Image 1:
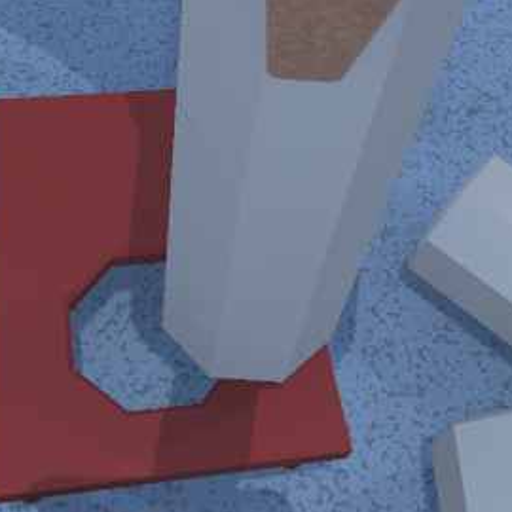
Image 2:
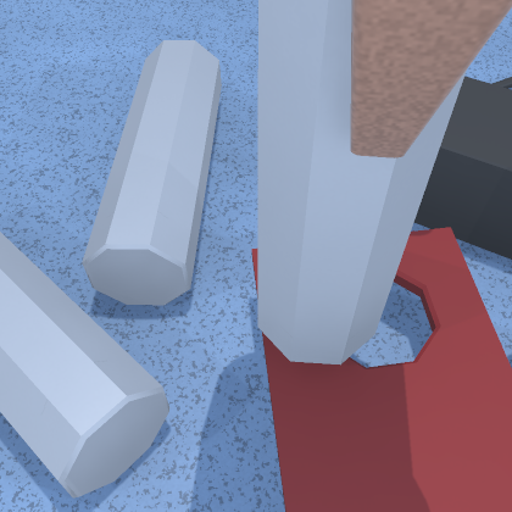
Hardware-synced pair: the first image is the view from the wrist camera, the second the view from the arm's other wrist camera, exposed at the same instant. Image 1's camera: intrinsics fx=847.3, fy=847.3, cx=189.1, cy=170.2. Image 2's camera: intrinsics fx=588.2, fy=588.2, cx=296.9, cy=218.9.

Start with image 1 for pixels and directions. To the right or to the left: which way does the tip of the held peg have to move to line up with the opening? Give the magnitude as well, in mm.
Left, 15 mm
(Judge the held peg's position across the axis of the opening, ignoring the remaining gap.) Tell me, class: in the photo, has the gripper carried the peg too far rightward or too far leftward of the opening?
It has carried it too far rightward.
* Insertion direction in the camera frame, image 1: [-0.09, 0.55, 0.83]
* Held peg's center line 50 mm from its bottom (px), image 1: (288, 113)
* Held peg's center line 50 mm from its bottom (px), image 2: (338, 177)
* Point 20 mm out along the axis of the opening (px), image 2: (386, 265)
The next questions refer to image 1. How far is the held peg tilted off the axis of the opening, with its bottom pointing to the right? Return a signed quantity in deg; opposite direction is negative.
3
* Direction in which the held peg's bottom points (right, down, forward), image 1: [-0.05, 0.61, 0.79]
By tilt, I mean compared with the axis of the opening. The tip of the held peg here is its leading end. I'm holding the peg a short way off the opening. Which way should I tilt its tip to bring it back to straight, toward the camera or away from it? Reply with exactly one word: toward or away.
away
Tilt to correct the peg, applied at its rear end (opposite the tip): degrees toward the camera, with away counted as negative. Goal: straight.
3°
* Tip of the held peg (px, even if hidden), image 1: (246, 304)
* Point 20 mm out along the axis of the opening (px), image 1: (161, 273)
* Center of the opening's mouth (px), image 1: (154, 324)
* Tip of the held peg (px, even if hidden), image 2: (316, 311)
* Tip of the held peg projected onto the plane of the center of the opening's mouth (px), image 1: (242, 315)
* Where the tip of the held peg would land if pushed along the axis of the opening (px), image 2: (316, 320)
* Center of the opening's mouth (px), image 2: (376, 312)
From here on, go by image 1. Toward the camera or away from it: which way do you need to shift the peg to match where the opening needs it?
Toward
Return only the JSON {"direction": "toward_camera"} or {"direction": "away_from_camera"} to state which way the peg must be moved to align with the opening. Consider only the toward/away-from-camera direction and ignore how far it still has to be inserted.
{"direction": "toward_camera"}
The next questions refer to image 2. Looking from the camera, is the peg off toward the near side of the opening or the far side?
Near side
